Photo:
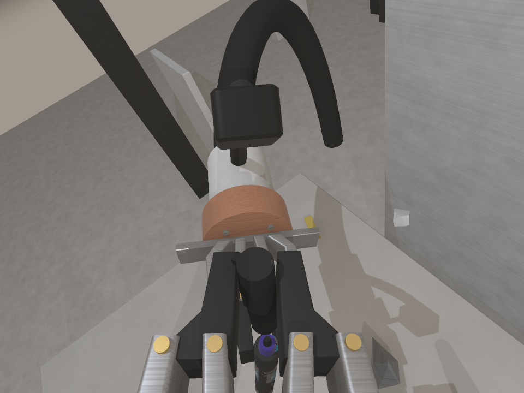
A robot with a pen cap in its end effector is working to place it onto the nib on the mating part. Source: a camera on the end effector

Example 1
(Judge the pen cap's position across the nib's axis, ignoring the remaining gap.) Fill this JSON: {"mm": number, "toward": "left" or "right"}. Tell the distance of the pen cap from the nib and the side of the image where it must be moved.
{"mm": 1.9, "toward": "right"}
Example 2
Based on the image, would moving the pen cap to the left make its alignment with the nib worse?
Yes
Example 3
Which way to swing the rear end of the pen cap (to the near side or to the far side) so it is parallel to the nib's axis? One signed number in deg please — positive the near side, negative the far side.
-1
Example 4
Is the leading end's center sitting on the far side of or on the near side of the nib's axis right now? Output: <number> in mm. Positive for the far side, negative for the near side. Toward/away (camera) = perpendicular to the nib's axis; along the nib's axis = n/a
+1.1
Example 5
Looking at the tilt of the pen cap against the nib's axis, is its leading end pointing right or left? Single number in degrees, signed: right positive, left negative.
+4
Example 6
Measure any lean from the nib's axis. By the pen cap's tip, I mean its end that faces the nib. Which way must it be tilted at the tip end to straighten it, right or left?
left
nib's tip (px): (267, 338)
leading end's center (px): (264, 320)
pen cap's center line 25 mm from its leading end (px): (260, 297)
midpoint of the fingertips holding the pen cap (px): (257, 267)
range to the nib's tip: 17.2 cm
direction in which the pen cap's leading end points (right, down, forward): [0.07, 0.67, 0.74]
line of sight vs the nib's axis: 17°
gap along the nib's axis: 21.5 mm
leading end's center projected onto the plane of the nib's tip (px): (264, 336)
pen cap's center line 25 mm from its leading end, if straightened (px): (265, 297)
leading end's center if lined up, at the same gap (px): (268, 323)
